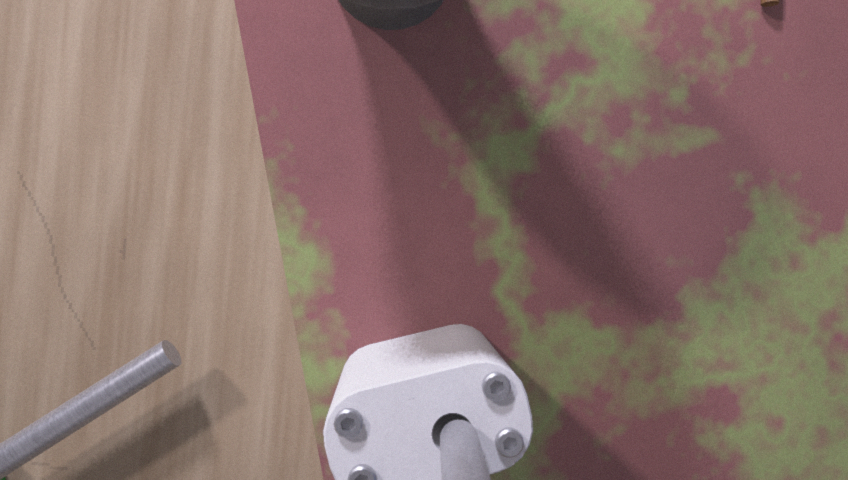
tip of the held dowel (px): (459, 439)

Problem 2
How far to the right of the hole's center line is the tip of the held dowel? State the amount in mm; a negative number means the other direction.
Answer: 1

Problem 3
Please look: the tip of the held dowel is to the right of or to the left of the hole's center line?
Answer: right
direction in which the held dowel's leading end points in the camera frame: [0.01, 0.06, 1.00]
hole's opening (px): (452, 433)
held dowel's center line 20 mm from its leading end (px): (464, 472)

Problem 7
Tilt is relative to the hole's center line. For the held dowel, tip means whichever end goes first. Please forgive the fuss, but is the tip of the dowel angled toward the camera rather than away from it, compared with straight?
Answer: No

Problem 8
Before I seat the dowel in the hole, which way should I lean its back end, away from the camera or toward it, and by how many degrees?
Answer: Away from the camera, by 6 degrees.
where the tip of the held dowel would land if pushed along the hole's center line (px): (457, 435)
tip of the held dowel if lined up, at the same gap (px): (453, 437)
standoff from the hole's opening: 2 mm

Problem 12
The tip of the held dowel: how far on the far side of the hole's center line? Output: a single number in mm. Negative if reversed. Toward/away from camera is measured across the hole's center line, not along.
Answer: 1
